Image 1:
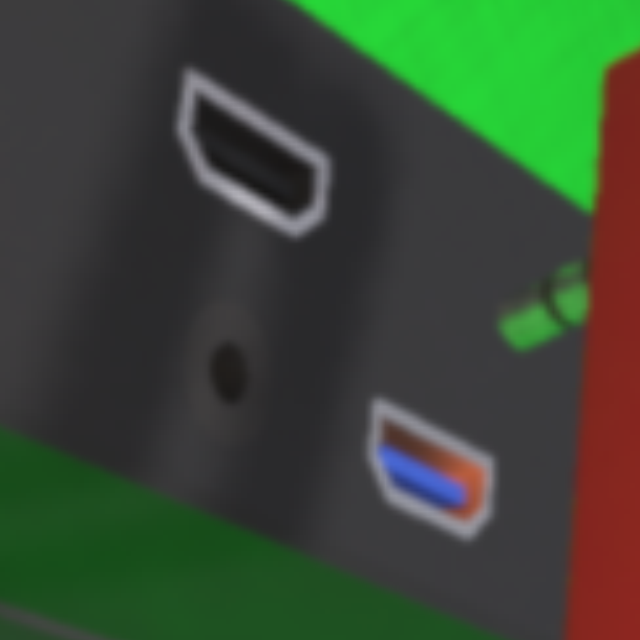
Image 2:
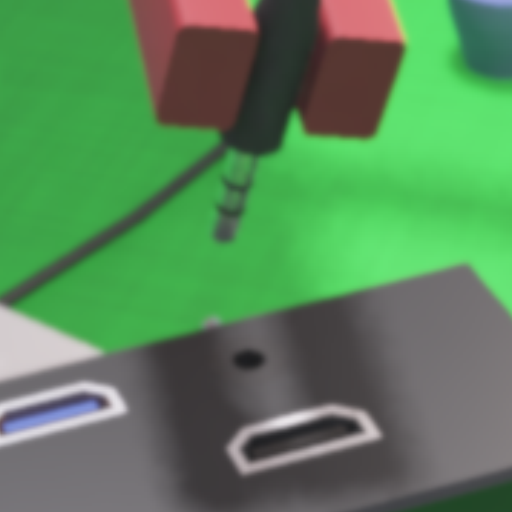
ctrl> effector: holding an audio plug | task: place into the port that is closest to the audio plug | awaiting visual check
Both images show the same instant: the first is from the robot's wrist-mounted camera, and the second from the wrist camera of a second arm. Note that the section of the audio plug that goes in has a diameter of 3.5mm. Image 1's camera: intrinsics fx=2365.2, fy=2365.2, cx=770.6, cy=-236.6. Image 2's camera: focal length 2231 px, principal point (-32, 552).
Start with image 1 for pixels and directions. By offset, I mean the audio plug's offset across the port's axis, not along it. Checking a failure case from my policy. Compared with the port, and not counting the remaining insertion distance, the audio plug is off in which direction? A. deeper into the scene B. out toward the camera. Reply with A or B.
A

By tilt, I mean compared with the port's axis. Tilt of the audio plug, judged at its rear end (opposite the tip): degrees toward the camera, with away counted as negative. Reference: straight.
7°

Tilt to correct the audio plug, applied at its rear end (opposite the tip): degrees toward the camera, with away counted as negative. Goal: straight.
-7°

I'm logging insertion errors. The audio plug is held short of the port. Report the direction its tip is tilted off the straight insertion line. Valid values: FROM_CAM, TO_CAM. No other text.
FROM_CAM

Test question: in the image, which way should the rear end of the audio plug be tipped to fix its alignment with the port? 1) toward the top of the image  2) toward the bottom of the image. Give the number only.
2
